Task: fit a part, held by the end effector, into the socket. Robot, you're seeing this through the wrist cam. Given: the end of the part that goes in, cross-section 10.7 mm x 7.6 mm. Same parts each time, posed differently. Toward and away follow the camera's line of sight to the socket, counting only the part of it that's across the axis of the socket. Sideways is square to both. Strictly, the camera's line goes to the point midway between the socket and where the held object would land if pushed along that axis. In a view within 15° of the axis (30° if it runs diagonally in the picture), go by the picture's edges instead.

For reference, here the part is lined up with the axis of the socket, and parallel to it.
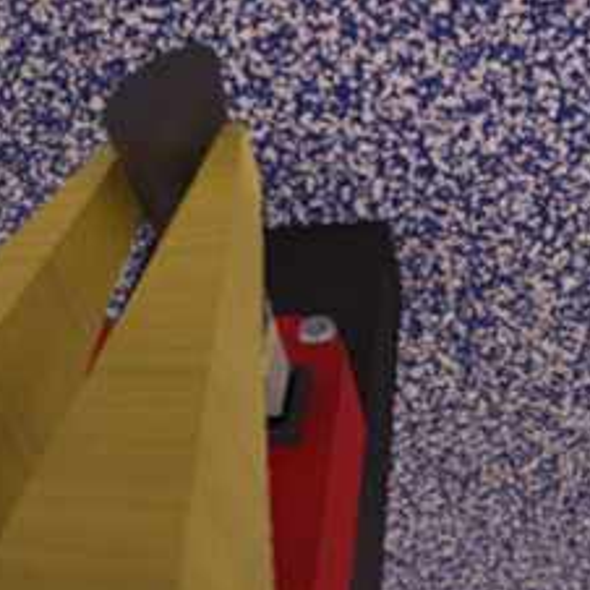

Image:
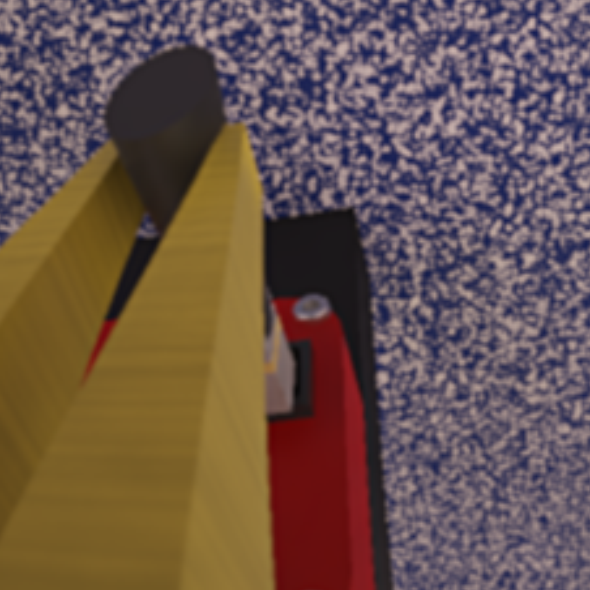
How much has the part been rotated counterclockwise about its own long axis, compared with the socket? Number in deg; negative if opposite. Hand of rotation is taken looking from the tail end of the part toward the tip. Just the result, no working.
-2

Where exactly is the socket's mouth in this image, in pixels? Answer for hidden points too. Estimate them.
[273, 374]

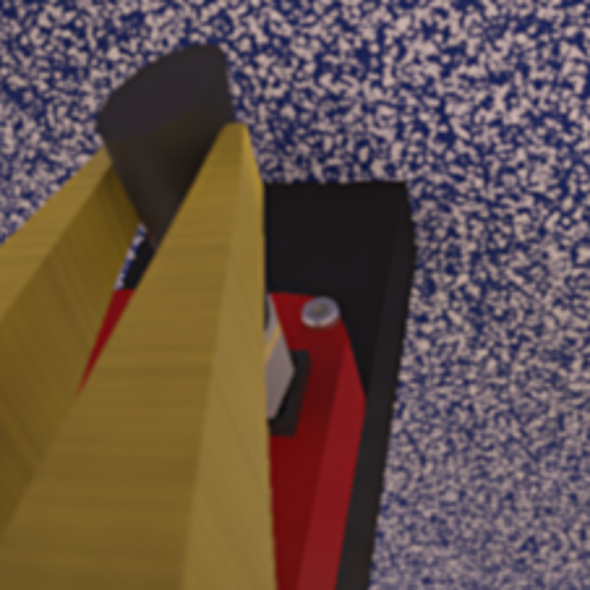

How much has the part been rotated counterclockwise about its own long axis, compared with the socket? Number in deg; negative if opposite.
-6

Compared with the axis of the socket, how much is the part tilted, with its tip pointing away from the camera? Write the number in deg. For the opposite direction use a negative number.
-6

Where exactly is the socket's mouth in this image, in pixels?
[263, 385]

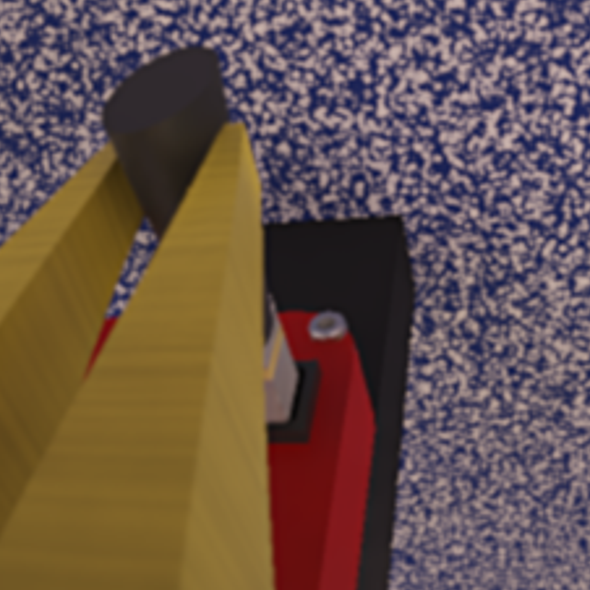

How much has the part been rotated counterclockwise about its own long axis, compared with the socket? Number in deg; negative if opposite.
1

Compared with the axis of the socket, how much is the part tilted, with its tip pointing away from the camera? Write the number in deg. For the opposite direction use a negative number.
-3

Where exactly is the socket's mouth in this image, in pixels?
[274, 394]
